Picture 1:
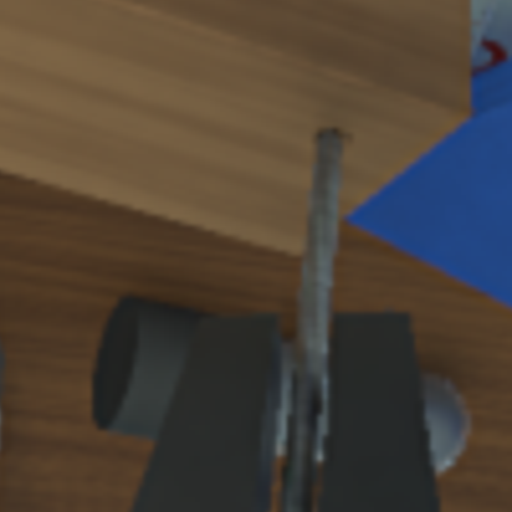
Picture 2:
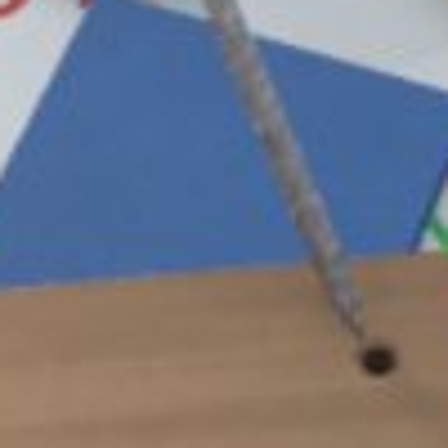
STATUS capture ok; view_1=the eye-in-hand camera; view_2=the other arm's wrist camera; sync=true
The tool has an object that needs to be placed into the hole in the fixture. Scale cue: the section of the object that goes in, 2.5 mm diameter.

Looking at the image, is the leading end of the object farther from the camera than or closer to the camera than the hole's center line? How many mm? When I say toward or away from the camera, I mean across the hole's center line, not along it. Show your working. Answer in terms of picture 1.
Picture 1: tip at (330,130), hole at (332,139)
Picture 2: tip at (361,338), hole at (378,357)
Let g be the gap along the axis, d the offset away from picture 1's camera, and s the offset to the right in picture 1
s ≈ -0.2 mm
In picture 1 it looks -0.9 mm out along the axis: 0.86 g + 0.51 d = -0.9
In picture 2 it looks 1.5 mm out along the axis: 0.53 g - 0.67 d + 0.51 s = 1.5
Solving: g = 0.3 mm, d = -2.2 mm
Answer: closer, 2.2 mm
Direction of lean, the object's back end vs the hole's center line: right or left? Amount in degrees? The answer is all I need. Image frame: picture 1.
left, 1 degree
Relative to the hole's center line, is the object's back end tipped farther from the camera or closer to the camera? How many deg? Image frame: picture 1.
closer, 35 degrees
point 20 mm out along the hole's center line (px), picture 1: (327,332)
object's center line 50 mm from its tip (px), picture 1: (304,413)
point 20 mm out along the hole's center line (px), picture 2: (382,214)
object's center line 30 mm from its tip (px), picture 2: (224,13)
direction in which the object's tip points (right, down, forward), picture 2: [0.36, 0.85, 0.37]
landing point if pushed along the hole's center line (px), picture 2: (361,340)
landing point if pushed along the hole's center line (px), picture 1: (330,127)
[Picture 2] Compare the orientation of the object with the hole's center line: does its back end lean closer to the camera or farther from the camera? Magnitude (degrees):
farther, 28 degrees
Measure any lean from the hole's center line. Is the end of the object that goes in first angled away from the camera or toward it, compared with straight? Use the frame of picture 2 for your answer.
toward
